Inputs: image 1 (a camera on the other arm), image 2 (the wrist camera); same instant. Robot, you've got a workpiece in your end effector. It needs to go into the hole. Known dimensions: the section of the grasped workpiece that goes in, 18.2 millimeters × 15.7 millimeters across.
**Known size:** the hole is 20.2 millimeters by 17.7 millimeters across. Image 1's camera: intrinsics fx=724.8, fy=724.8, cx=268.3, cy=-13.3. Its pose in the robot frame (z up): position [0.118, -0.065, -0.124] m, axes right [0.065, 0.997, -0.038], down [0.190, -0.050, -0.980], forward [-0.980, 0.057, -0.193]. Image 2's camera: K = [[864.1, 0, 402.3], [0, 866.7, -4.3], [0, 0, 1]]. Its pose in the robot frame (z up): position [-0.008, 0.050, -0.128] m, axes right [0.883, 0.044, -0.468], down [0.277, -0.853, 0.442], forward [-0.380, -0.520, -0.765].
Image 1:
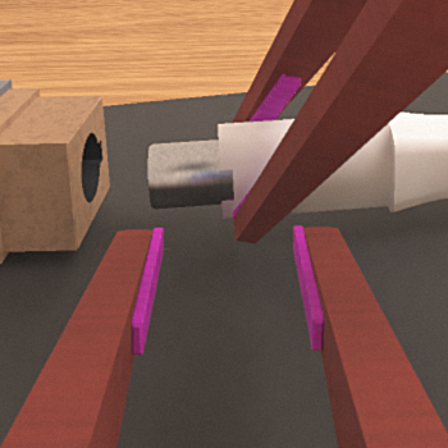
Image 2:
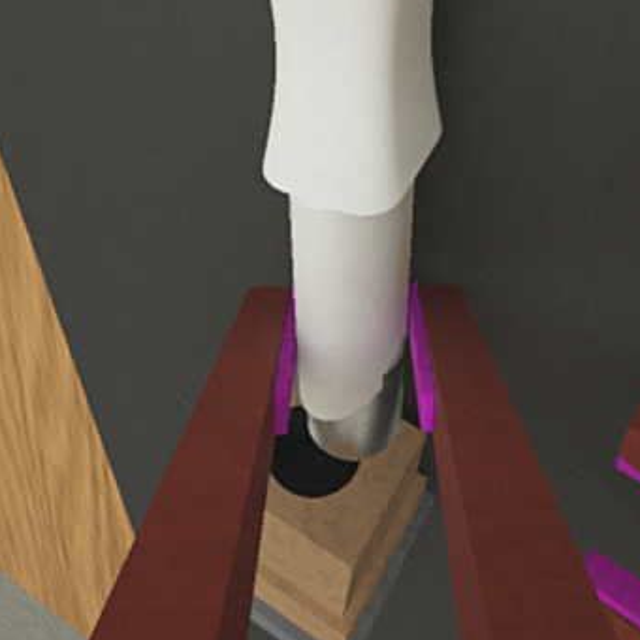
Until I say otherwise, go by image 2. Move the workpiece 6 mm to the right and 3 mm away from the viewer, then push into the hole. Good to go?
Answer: No. That move goes the wrong way. Swing the workpiece's rear end 6° to the right and 2° toward the viewer, pivoting on its tip. Roll it 4° clockwise, as seen from its rear end. Shift the workpiece 6 mm to the left and 3 mm away from the viewer. Then push it straight in.
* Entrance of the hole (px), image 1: [91, 167]
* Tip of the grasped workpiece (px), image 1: [151, 176]
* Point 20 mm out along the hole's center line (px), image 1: [167, 165]
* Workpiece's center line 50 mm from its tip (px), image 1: [350, 162]
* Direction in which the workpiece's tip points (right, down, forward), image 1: [-1.00, 0.05, -0.07]
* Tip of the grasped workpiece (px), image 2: [354, 416]
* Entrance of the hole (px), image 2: [314, 447]
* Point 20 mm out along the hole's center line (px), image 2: [322, 384]
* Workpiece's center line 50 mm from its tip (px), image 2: [355, 196]
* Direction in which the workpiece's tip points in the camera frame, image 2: [-0.03, 0.86, 0.51]
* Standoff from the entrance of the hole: 17 mm
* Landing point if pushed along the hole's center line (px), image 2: [345, 469]
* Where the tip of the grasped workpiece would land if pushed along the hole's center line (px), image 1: [83, 178]
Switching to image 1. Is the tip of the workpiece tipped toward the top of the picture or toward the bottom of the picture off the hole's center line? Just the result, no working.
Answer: Down
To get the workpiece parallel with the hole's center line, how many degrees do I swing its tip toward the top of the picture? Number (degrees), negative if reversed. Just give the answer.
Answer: 3
